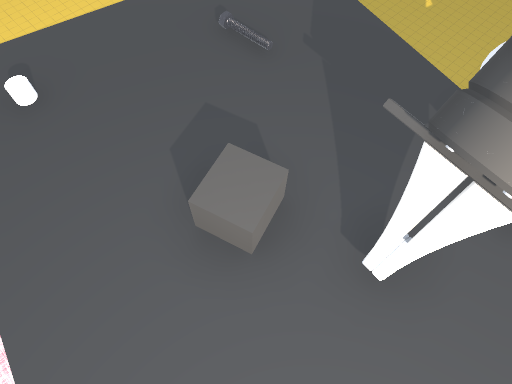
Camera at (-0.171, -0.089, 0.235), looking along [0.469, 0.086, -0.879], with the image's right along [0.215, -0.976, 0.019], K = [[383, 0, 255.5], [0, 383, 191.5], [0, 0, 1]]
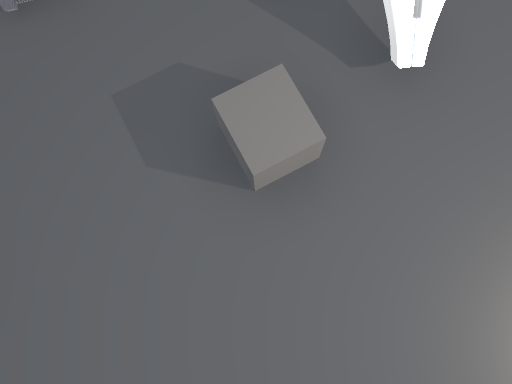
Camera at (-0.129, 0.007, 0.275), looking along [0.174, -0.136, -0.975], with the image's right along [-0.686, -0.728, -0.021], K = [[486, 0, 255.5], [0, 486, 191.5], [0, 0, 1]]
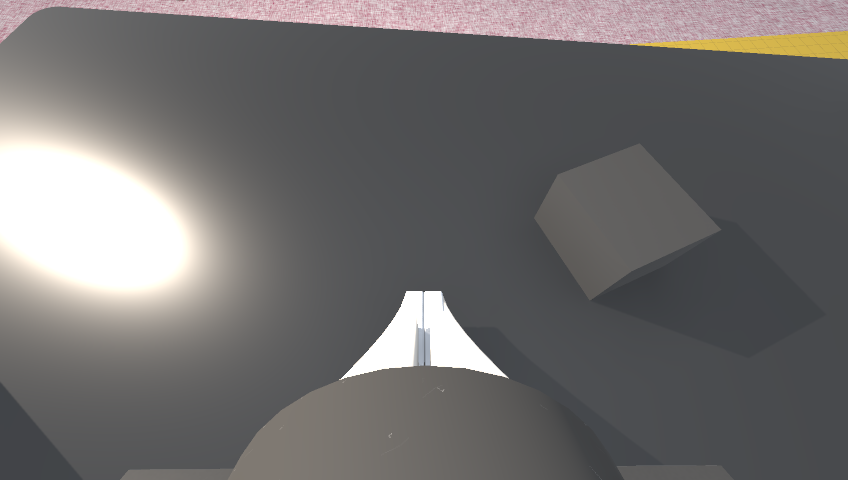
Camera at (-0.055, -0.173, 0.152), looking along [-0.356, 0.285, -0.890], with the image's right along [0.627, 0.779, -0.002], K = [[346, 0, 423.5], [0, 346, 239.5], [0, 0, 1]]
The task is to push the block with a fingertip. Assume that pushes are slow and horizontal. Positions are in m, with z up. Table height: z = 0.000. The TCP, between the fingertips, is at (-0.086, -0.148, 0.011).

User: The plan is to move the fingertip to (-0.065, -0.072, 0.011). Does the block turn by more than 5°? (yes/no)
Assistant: no

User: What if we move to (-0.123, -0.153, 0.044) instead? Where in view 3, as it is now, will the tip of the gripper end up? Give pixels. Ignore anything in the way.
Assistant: (351, 214)

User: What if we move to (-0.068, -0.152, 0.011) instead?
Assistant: (444, 350)
